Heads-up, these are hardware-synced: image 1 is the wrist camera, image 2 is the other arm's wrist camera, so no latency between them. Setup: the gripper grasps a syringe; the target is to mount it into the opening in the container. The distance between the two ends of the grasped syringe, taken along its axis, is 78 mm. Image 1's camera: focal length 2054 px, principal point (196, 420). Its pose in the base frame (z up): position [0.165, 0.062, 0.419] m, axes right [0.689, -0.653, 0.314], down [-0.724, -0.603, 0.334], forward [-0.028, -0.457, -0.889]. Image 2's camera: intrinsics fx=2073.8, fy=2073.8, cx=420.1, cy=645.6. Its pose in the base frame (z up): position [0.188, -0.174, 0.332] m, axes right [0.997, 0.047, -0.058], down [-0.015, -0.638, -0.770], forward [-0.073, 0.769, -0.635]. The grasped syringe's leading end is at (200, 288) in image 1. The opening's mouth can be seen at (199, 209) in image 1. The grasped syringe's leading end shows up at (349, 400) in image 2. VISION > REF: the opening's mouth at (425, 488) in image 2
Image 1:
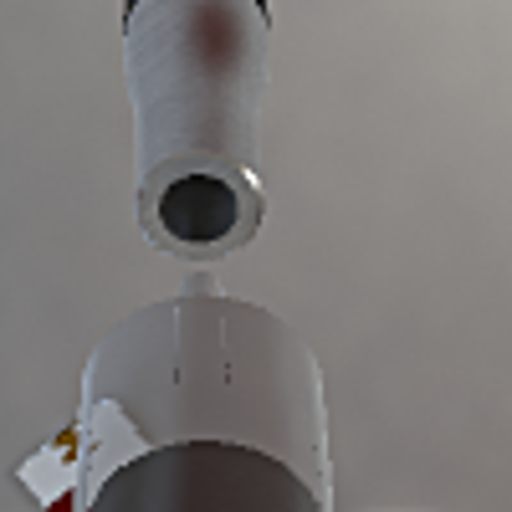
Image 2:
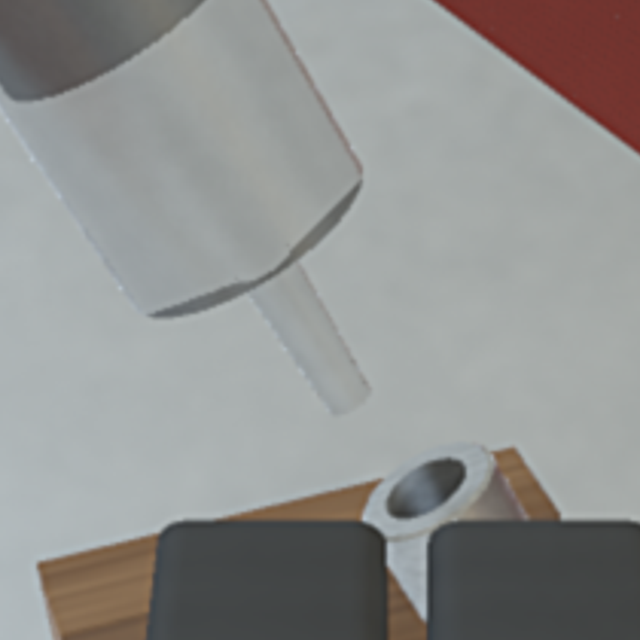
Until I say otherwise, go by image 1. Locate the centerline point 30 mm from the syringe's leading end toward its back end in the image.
(203, 477)
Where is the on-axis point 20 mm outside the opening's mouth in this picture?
(200, 318)
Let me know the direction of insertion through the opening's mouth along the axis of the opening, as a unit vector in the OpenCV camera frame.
[-0.01, -0.60, 0.80]
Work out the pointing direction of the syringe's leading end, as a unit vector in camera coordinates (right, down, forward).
[-0.01, -0.60, 0.80]
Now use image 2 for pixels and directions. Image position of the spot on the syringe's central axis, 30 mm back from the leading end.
(167, 108)
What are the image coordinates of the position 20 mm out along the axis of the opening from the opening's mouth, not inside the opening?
(317, 313)
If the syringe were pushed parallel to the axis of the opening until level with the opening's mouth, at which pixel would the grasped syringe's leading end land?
(413, 502)
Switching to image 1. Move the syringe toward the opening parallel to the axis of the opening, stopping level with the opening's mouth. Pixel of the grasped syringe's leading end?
(199, 224)
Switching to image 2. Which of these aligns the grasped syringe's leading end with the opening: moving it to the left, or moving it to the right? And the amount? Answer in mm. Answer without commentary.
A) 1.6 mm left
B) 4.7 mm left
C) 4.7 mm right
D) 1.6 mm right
D
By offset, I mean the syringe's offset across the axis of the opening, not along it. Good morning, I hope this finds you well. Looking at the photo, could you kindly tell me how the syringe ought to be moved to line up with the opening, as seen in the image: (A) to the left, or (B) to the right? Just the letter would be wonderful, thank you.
B
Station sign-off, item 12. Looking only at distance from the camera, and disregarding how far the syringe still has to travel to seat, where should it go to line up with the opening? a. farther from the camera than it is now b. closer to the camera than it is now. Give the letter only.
a
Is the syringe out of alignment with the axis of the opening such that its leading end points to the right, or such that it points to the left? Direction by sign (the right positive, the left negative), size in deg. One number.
0
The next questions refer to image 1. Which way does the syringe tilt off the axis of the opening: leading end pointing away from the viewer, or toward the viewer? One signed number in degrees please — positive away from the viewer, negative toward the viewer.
0
